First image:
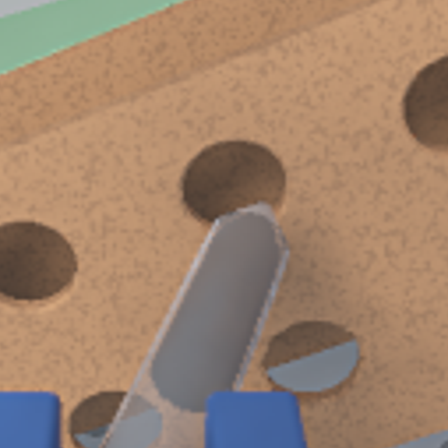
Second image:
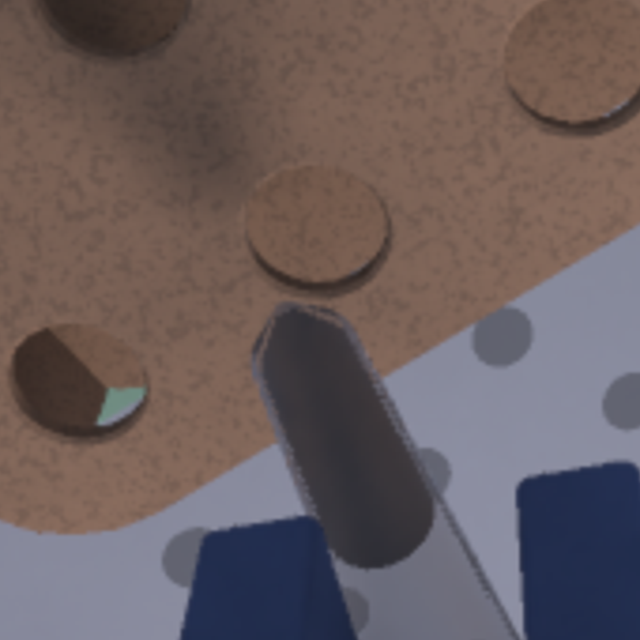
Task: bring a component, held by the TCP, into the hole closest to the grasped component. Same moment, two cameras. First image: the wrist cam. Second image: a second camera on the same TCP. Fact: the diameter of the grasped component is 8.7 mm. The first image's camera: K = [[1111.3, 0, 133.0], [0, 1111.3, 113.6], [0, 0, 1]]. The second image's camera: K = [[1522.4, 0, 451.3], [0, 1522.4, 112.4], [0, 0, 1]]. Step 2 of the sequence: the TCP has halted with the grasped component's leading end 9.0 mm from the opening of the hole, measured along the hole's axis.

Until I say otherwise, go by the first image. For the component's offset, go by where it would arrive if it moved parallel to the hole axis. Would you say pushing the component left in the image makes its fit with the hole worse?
No
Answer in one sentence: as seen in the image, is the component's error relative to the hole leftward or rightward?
Its error is rightward.
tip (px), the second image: (285, 312)
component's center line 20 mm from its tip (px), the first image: (219, 311)
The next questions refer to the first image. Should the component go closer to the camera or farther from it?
Farther
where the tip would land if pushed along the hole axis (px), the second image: (295, 258)
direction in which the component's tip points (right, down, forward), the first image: [0.31, -0.40, 0.86]
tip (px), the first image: (263, 211)
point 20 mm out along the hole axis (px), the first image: (251, 282)
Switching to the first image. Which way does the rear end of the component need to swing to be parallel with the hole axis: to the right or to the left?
right
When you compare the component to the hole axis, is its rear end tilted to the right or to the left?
left
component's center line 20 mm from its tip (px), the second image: (342, 436)
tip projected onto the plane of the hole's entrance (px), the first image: (255, 174)
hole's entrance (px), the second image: (314, 232)
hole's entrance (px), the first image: (235, 190)
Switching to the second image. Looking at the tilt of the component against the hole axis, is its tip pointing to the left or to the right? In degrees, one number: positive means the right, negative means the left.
-16
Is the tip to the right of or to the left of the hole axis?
left
